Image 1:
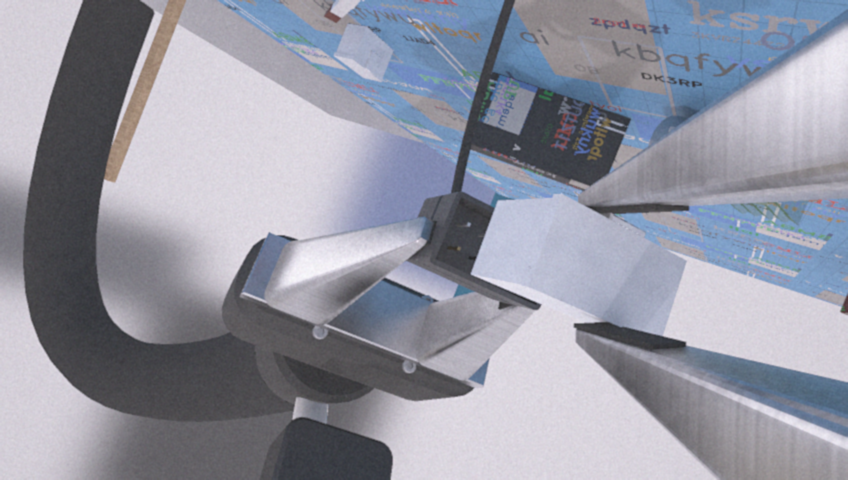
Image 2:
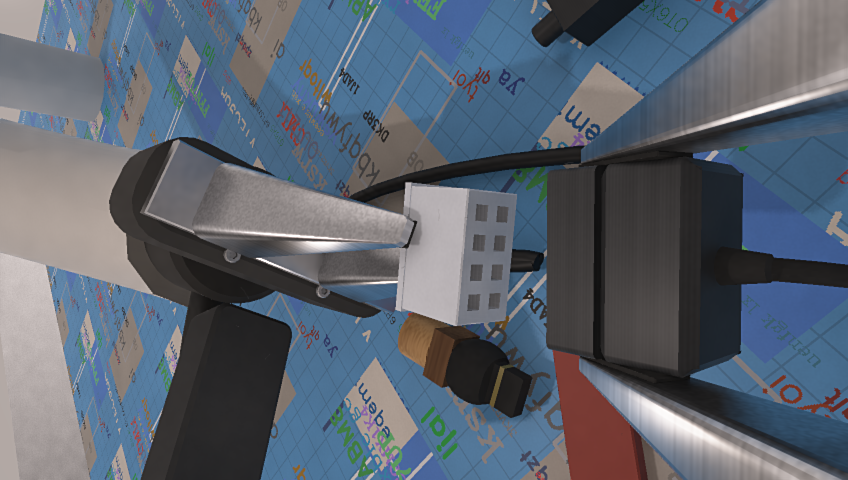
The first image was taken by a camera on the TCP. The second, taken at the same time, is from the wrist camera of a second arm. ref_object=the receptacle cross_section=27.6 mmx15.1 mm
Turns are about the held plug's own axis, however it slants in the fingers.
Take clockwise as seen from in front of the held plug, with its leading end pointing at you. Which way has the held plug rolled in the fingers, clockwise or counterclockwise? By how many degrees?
21° counterclockwise
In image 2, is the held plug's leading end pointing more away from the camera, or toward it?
toward
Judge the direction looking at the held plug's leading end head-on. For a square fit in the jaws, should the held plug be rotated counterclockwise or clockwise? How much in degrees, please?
21° clockwise
